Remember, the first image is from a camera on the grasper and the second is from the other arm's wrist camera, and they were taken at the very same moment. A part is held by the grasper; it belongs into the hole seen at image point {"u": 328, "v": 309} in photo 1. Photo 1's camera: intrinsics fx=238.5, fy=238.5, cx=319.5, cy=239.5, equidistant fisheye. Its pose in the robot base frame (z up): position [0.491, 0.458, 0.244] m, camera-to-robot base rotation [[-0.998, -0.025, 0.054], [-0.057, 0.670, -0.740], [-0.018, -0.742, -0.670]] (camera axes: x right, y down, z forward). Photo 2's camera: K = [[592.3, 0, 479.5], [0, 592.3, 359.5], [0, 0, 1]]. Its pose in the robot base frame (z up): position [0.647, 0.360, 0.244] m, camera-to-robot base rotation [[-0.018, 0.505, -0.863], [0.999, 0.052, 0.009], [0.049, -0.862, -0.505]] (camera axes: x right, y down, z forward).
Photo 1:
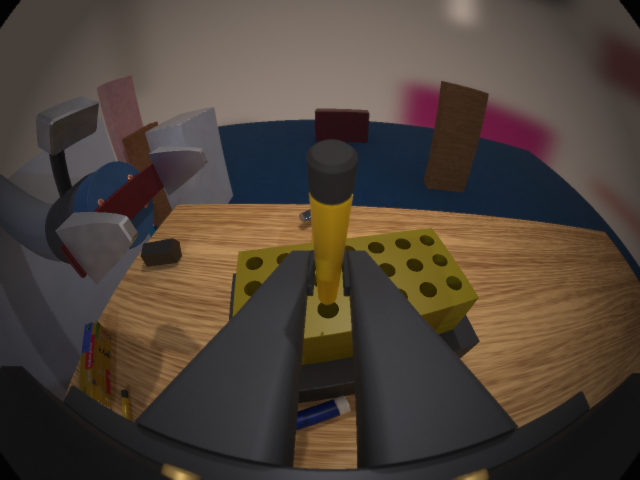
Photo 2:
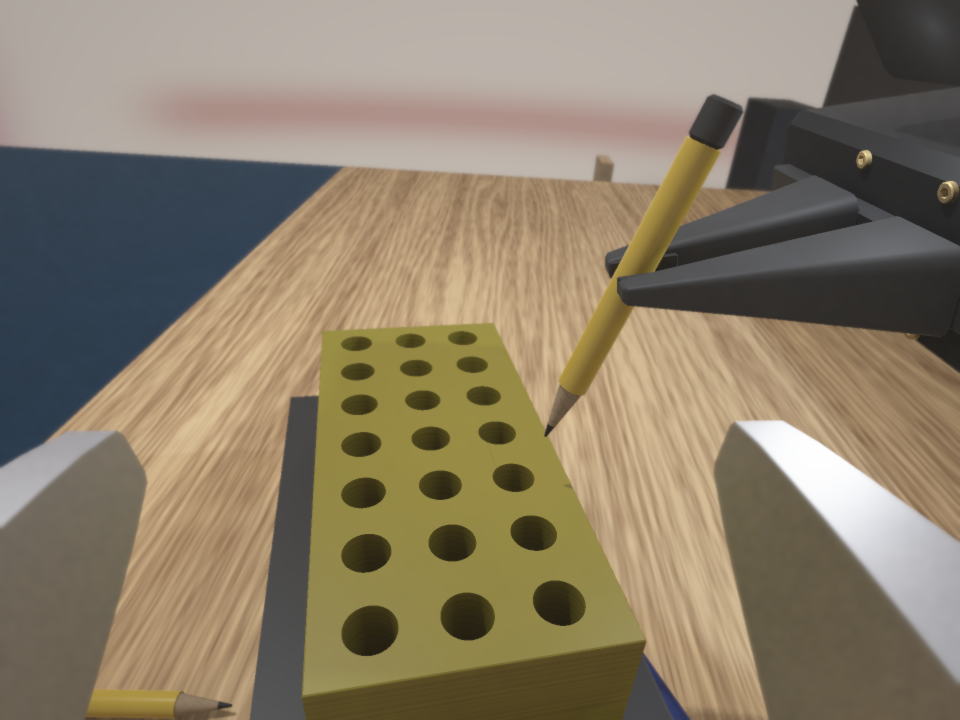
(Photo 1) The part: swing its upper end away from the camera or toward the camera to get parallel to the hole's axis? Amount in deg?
away, 18°

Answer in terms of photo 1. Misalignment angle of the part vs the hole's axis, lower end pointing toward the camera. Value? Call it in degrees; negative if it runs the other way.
-18
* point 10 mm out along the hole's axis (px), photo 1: (328, 300)
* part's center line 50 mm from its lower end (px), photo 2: (617, 303)
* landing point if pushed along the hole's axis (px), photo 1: (326, 320)
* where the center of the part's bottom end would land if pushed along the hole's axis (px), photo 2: (539, 479)
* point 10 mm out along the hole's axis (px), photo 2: (515, 454)
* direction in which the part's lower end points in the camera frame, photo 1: [0.02, 0.50, 0.87]
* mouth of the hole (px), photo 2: (513, 477)
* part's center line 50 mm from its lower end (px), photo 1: (328, 273)
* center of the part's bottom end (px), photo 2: (545, 436)
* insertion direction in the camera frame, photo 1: [0.02, 0.74, 0.67]

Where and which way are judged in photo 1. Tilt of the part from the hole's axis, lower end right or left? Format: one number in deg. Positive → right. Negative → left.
-1

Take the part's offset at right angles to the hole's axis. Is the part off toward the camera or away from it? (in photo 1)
toward

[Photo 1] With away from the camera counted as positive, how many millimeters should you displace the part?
8.8 mm
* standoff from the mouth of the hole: 18.5 mm
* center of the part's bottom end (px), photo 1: (327, 305)
